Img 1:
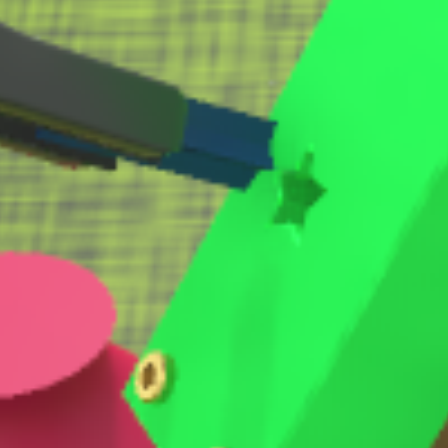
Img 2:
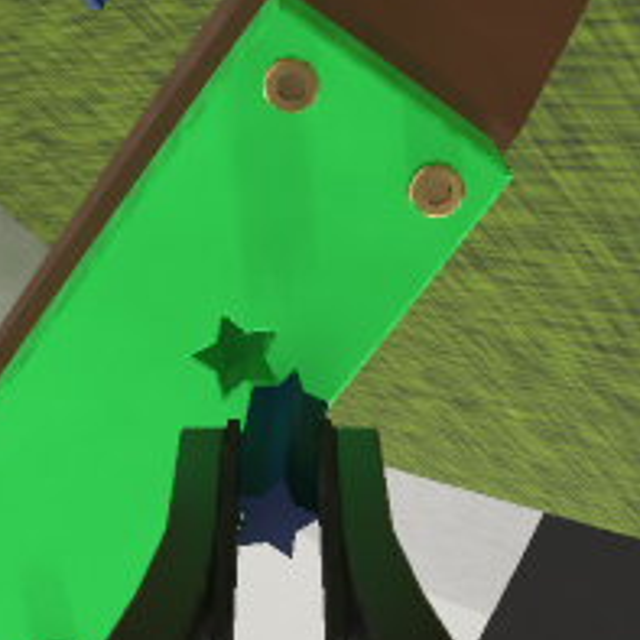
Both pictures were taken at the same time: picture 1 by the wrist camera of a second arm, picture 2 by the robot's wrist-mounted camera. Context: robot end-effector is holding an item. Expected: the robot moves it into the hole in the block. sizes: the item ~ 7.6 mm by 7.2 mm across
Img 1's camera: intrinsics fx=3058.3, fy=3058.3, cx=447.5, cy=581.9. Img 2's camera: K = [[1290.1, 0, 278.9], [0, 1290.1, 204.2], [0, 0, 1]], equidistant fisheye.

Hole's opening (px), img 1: (295, 195)
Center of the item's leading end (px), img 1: (255, 151)
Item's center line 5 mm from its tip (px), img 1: (214, 140)
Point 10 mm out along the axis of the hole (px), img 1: (209, 170)
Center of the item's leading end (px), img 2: (287, 404)
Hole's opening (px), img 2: (238, 357)
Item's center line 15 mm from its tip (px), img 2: (278, 470)
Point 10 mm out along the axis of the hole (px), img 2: (234, 398)
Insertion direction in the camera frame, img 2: [0.01, -0.27, 0.96]
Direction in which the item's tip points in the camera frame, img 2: [0.05, -0.24, 0.97]
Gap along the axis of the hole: 2 mm
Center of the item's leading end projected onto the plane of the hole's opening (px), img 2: (287, 396)
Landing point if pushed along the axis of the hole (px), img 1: (272, 156)
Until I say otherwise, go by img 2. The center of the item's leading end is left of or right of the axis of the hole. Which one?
Right
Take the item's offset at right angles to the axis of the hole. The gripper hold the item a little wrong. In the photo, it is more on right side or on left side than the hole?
Right side
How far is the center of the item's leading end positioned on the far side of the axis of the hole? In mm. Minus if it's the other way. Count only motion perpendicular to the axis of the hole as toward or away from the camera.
4
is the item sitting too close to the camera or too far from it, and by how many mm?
too far from the camera, 4 mm
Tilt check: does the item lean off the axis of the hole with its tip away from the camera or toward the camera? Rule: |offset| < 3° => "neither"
neither
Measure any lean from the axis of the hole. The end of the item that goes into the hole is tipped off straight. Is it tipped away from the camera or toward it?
away
